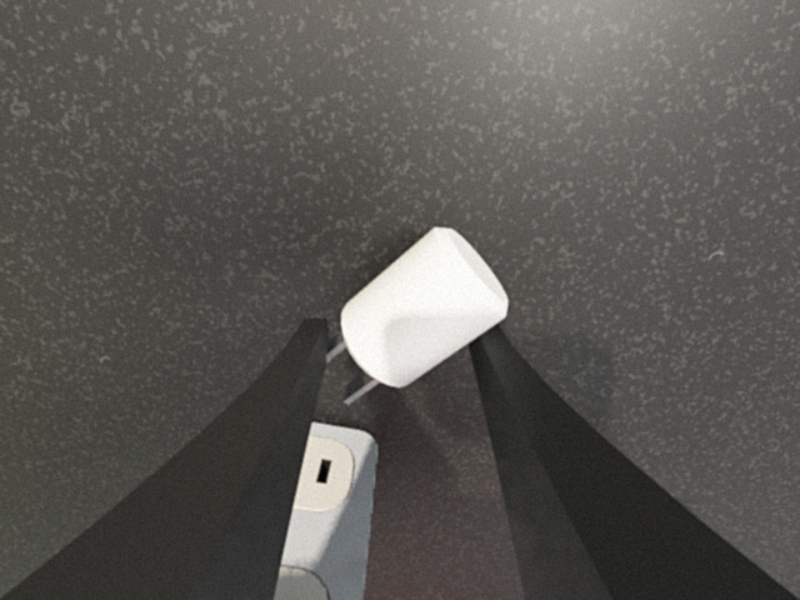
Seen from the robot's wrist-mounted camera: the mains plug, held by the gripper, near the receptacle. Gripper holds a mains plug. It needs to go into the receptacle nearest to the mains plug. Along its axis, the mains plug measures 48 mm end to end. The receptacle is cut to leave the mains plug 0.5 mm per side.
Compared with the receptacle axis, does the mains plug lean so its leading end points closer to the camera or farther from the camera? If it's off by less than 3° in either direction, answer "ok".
farther
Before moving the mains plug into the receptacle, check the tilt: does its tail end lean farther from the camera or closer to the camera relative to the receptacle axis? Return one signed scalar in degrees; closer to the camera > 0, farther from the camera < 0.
+7
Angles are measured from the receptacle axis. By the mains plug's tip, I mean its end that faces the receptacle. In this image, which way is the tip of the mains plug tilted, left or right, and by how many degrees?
Left, 34 degrees
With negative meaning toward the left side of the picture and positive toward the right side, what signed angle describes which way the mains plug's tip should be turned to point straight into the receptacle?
+34°
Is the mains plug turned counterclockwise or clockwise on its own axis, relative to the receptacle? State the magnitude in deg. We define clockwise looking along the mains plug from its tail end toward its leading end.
counterclockwise, 2°
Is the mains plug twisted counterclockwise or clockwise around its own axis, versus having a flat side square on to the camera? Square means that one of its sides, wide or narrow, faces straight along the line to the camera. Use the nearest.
counterclockwise
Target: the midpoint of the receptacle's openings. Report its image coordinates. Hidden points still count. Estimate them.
[302, 467]
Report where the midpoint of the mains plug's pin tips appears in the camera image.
[328, 381]
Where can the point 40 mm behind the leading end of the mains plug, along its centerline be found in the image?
[450, 286]
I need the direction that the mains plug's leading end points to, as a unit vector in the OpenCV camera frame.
[-0.72, 0.59, 0.35]
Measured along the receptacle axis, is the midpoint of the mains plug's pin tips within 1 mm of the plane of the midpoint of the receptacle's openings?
no
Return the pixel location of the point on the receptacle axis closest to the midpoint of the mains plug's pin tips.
[313, 378]
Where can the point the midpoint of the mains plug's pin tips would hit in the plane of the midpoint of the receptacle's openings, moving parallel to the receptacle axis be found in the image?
[315, 469]
